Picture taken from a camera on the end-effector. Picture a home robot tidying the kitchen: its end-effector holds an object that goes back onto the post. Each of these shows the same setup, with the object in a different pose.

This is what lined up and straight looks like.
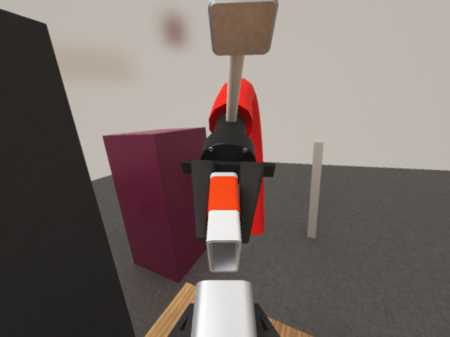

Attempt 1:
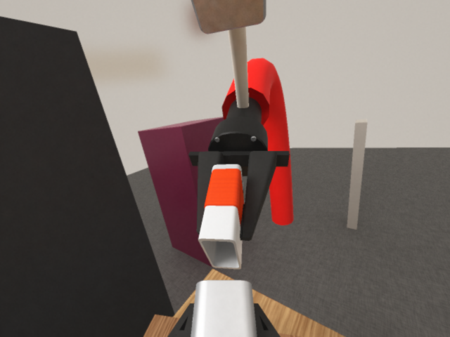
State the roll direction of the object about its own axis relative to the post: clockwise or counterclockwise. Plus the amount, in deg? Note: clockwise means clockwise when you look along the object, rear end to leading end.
8° clockwise
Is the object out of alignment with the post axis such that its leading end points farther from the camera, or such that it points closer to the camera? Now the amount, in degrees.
4° farther
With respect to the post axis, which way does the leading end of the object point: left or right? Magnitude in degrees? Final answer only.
6° left
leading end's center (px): (223, 296)

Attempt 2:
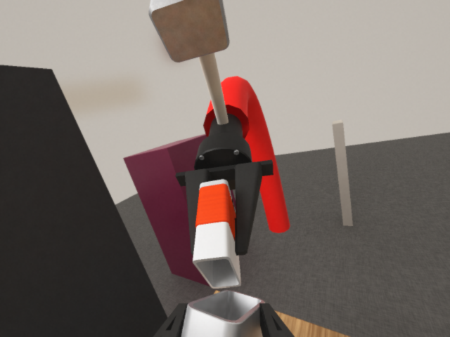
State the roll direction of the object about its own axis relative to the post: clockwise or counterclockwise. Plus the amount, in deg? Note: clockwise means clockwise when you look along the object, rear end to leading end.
11° counterclockwise
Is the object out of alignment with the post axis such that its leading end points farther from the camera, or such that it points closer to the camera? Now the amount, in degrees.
28° closer
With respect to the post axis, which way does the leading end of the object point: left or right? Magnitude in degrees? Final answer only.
11° right
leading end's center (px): (231, 302)

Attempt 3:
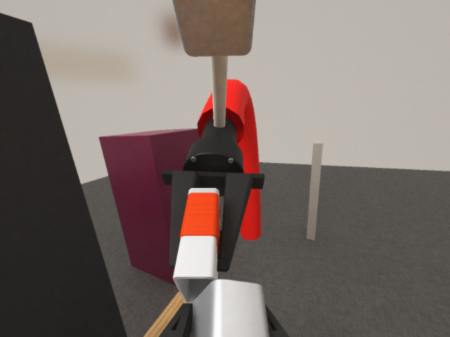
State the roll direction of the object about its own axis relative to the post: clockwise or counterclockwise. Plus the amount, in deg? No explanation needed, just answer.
21° clockwise
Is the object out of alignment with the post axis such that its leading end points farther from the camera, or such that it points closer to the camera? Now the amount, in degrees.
0°
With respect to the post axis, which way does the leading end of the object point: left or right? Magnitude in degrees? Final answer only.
0°
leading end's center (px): (222, 296)

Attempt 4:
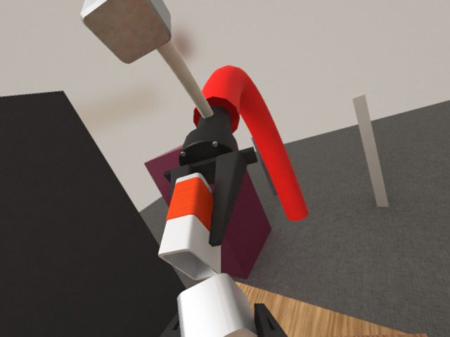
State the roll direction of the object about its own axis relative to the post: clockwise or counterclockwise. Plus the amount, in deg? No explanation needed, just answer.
4° clockwise
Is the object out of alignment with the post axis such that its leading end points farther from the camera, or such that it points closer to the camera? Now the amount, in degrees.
7° farther
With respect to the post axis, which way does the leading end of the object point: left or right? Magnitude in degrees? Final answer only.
17° left
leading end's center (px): (217, 297)
